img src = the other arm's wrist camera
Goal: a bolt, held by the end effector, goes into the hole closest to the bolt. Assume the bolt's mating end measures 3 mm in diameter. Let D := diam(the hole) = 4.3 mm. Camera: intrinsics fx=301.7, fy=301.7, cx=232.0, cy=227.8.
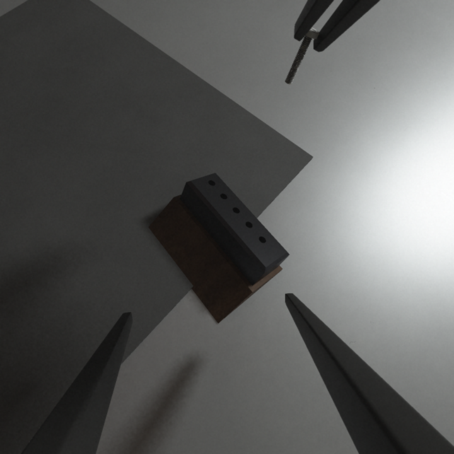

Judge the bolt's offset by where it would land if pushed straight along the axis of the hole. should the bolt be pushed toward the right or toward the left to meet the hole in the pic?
toward the left

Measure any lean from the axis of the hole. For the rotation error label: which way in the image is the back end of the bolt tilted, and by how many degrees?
Left, 5°

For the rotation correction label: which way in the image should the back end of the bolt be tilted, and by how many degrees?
Right, 5°

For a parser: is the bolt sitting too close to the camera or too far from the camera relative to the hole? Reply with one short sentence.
It is too close to the camera.
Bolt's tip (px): [288, 82]
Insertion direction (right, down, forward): [-0.38, 0.59, 0.71]
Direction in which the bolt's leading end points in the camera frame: [-0.31, 0.64, 0.70]
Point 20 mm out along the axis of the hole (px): [237, 170]
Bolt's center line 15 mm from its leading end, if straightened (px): [309, 43]
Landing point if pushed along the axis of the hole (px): [224, 200]
